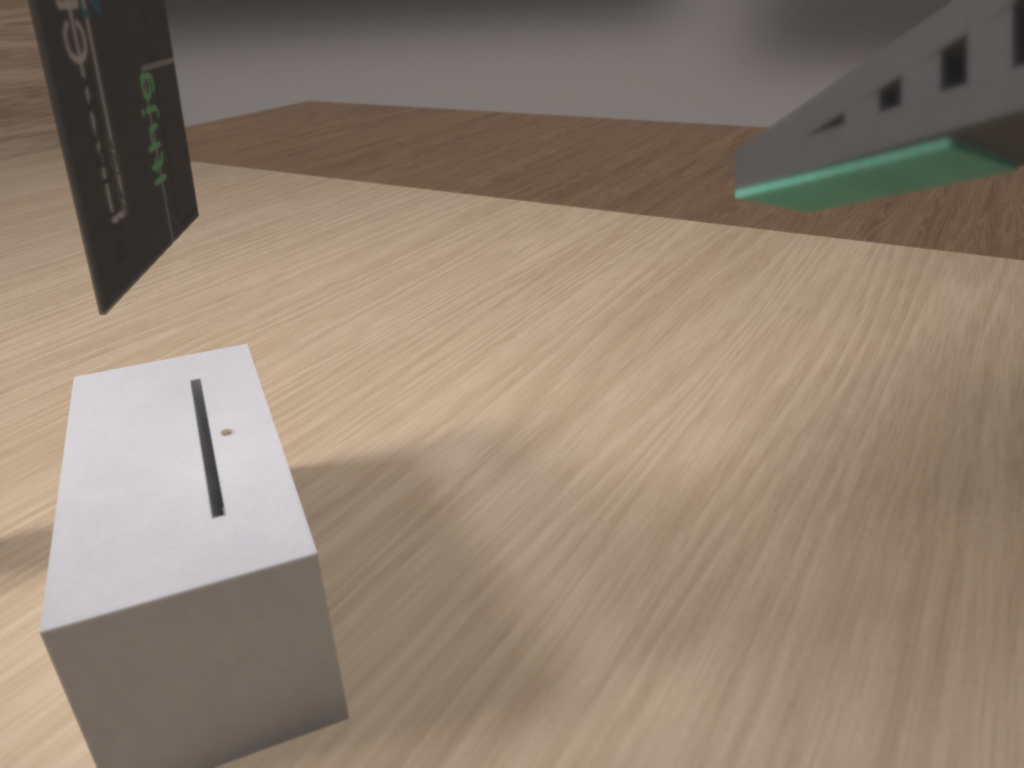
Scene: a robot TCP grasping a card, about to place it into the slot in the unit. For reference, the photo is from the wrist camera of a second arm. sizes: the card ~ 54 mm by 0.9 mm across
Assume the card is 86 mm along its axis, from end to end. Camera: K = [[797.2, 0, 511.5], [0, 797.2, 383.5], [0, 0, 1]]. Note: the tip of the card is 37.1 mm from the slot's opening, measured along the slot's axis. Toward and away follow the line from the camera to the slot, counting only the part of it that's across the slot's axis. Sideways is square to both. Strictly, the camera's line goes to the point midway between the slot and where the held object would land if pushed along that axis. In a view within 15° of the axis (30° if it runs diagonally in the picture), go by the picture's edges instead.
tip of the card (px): [158, 257]
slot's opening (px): [205, 437]
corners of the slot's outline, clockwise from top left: [190, 380], [200, 378], [225, 514], [211, 518]
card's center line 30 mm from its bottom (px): [122, 65]
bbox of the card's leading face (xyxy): [103, 218, 197, 312]
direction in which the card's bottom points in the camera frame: [-0.01, 0.90, 0.44]
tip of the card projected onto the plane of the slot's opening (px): [206, 444]
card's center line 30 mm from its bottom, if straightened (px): [109, 66]
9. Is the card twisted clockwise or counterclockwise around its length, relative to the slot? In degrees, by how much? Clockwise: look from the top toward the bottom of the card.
clockwise, 17 degrees
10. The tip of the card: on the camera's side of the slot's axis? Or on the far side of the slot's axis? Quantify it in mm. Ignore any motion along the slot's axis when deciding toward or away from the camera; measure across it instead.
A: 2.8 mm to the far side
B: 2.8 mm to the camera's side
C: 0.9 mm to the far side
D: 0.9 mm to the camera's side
B
